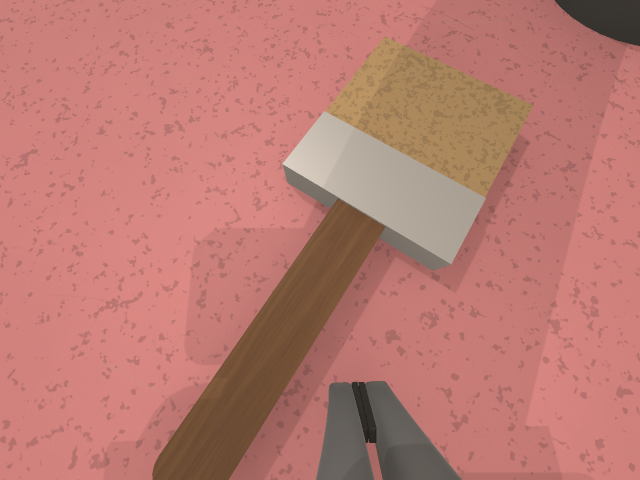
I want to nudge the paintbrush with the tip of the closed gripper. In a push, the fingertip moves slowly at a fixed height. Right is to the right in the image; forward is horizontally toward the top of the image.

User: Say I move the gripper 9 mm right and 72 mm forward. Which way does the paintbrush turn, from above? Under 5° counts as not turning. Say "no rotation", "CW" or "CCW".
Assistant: no rotation

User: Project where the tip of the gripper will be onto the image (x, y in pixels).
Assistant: [373, 170]

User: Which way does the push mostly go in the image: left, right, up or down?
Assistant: up

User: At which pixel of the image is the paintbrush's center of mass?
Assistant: [371, 198]
